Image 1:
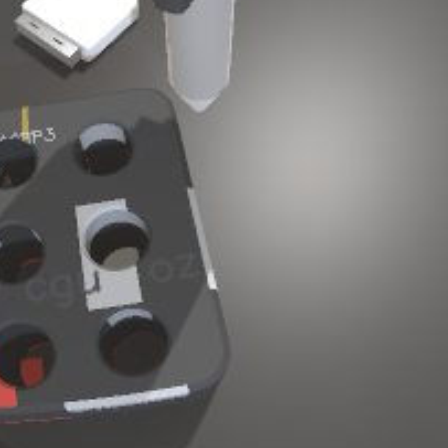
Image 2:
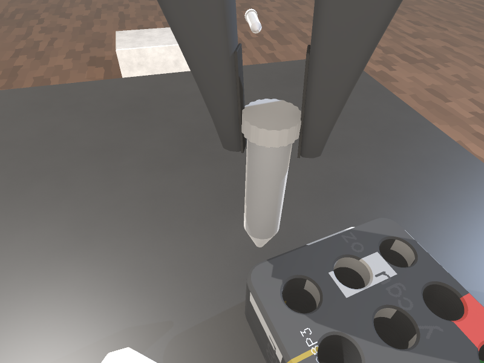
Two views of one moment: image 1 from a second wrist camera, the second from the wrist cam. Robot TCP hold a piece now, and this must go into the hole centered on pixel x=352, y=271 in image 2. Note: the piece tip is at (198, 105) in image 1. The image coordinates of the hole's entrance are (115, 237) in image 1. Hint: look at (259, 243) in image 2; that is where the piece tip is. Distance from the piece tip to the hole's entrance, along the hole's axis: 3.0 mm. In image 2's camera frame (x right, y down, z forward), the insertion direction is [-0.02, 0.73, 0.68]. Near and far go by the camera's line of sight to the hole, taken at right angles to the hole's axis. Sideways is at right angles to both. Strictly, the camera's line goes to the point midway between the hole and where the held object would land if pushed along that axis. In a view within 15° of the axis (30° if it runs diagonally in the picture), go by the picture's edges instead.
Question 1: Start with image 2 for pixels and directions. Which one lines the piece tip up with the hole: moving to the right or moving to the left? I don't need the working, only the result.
Right
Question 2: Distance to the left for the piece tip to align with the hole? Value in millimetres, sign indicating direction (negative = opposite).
-41.8
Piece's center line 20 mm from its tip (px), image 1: (199, 60)
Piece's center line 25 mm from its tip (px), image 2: (263, 206)
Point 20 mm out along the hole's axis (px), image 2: (365, 244)
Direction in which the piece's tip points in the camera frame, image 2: [-0.02, 0.73, 0.68]
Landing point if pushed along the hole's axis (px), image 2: (259, 247)
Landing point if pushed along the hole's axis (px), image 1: (198, 111)
